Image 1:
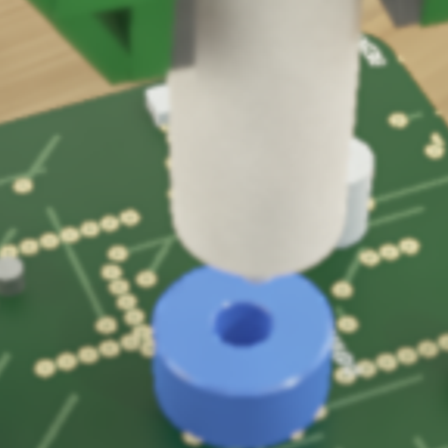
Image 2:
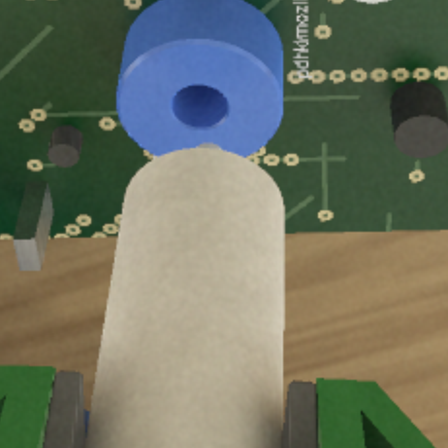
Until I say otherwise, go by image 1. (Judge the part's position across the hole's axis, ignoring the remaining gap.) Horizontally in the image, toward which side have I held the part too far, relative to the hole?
The right.
